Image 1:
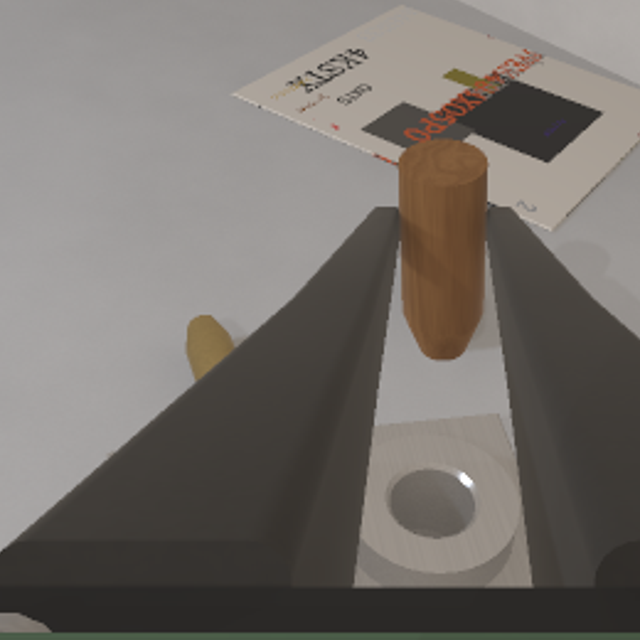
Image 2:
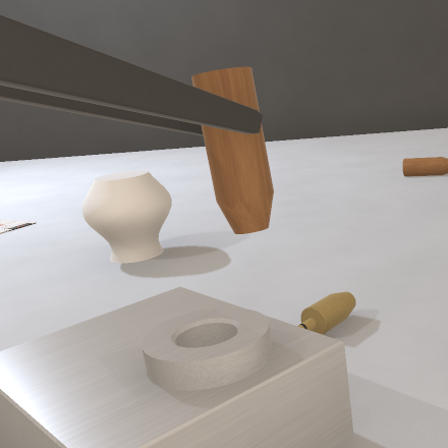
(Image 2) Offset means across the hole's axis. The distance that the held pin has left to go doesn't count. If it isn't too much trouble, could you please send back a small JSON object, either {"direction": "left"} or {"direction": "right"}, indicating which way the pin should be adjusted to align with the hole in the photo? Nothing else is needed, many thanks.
{"direction": "left"}

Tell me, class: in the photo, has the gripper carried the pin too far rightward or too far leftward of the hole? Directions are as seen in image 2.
It has carried it too far rightward.

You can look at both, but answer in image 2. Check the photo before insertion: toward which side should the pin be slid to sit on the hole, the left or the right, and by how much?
The left, 14 mm

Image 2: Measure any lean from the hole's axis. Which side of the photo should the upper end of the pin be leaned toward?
The right.

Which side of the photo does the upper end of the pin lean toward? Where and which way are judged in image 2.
The left.

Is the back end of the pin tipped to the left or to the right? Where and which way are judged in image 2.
left

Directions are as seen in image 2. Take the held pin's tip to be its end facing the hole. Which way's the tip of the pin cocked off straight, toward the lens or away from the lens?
Toward

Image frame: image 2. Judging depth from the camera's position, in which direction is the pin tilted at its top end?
Away from the camera's position

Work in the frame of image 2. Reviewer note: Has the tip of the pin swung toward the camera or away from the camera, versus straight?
The tip has swung 6° toward the camera.

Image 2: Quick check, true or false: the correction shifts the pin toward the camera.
True

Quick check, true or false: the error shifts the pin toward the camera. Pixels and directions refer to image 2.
False
